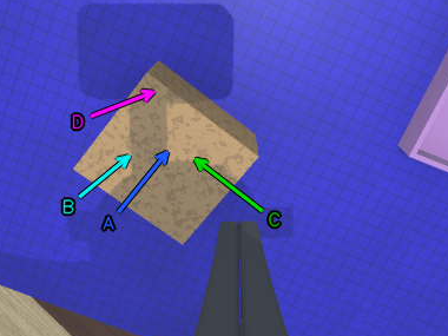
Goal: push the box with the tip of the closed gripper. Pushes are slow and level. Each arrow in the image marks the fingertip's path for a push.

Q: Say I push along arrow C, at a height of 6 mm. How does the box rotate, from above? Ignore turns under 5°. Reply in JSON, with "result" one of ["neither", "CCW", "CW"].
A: {"result": "neither"}
